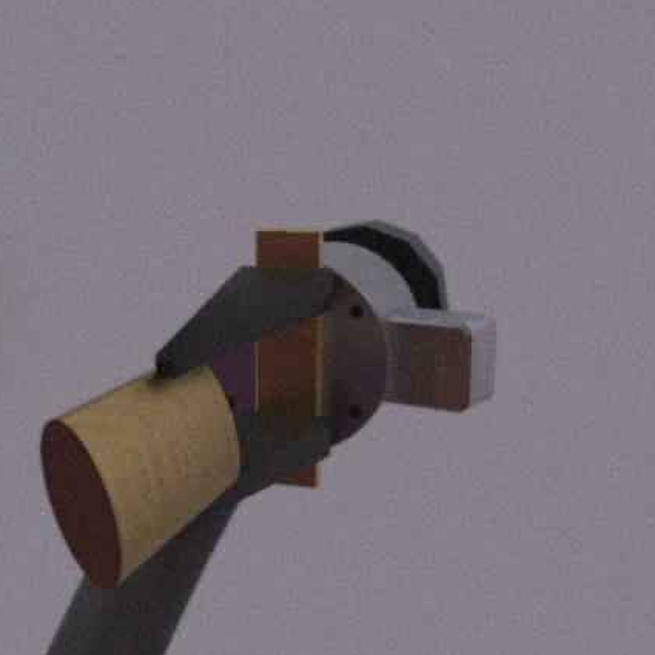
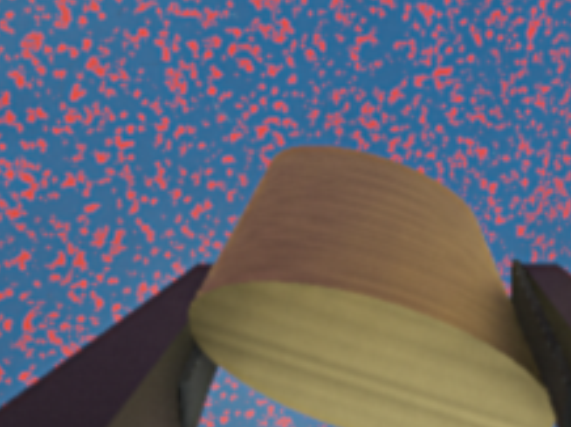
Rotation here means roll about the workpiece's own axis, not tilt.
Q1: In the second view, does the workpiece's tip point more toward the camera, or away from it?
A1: Away
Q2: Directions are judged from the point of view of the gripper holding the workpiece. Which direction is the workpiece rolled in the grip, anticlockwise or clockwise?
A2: Clockwise
